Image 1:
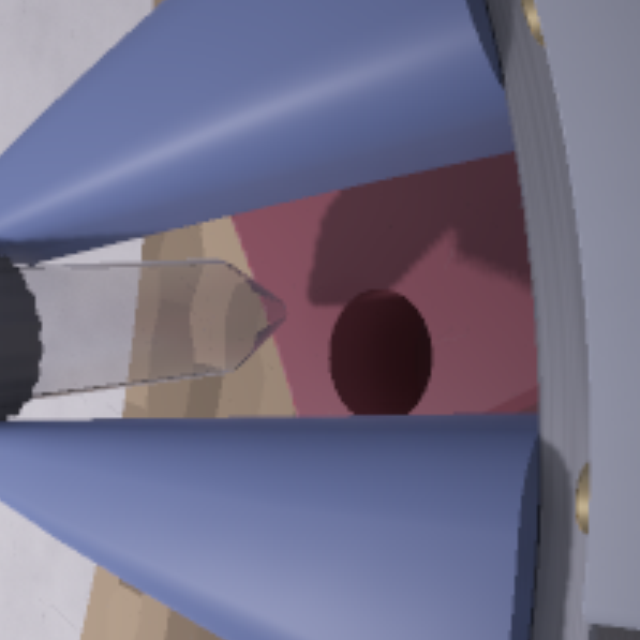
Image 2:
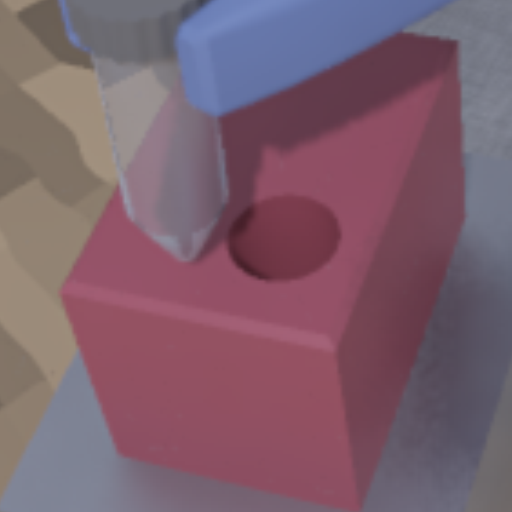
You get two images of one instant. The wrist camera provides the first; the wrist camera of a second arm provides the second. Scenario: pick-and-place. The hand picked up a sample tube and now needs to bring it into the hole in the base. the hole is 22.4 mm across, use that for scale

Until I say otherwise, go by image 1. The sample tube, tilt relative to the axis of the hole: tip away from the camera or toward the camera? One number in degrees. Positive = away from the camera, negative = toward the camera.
-1

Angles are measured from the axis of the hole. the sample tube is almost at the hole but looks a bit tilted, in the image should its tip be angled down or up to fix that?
its tip should be angled down.

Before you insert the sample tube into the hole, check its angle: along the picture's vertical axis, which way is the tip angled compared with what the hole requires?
Up

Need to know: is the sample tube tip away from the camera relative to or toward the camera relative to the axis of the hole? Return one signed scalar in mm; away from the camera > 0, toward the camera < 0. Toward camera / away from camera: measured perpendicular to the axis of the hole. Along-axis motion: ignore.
18.3

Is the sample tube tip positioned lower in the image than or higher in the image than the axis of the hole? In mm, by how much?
6.6 mm higher

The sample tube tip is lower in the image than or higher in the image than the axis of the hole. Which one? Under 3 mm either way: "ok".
Higher
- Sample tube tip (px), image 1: (277, 311)
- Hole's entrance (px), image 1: (378, 356)
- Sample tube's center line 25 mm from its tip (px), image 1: (184, 319)
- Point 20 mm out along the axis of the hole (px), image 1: (314, 354)
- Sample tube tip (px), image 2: (186, 251)
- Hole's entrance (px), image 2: (283, 237)
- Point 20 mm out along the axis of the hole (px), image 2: (271, 166)
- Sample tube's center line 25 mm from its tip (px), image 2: (171, 167)
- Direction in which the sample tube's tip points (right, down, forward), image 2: [0.02, 0.63, 0.78]
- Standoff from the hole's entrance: 7.1 mm
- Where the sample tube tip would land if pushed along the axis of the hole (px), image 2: (192, 275)
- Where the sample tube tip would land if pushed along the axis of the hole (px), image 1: (299, 313)
